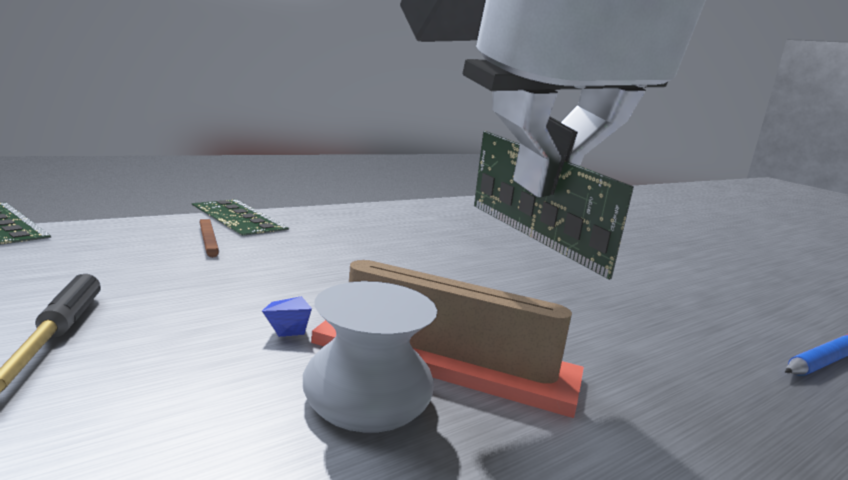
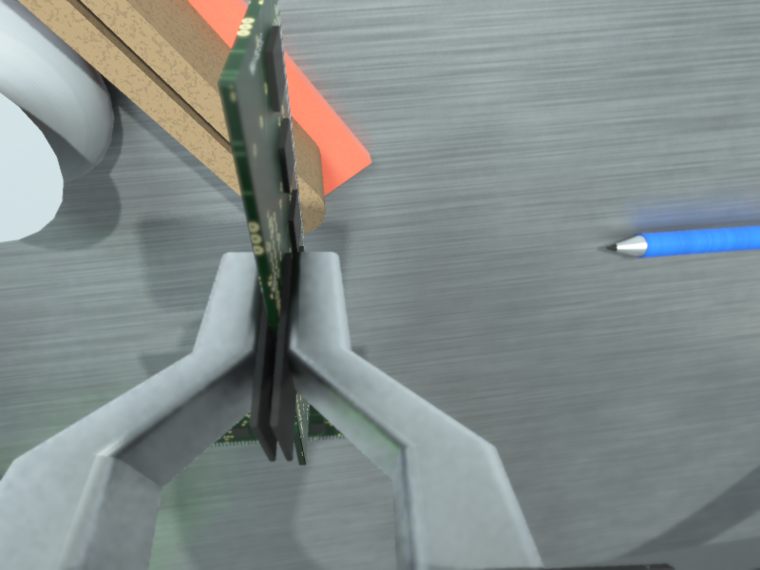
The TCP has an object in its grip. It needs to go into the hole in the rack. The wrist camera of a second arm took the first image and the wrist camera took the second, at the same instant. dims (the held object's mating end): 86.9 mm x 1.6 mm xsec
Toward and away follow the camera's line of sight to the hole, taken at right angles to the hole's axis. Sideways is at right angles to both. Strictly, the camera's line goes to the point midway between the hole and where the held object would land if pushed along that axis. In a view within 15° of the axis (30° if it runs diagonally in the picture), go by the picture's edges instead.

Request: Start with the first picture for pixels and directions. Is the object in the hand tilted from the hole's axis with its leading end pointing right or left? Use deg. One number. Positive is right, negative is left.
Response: 1

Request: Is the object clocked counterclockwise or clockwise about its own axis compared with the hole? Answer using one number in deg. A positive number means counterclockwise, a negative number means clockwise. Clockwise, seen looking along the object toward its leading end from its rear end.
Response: -37

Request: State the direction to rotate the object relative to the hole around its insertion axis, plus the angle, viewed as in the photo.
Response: counterclockwise, 37°

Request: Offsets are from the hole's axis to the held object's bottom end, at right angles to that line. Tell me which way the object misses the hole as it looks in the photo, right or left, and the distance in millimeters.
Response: Right, 30.5 millimeters

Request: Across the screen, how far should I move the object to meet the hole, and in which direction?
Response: 30.5 mm to the left

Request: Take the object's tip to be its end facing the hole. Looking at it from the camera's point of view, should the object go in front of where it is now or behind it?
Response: front

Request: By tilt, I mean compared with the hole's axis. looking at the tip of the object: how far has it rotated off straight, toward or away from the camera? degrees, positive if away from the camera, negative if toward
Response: +6°

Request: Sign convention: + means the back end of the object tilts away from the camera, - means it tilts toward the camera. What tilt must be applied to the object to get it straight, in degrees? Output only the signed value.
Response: +6
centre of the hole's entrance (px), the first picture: [457, 286]
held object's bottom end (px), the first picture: [534, 238]
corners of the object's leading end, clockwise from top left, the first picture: [476, 207], [478, 207], [607, 277], [604, 278]
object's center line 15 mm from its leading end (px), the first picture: [539, 207]
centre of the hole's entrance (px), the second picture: [164, 86]
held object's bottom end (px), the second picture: [296, 202]
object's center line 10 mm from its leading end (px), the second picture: [293, 233]
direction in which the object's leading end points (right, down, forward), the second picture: [-0.04, -0.73, 0.68]
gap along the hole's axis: 26.0 mm
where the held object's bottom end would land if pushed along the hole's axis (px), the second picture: [296, 144]
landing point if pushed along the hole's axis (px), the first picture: [524, 291]
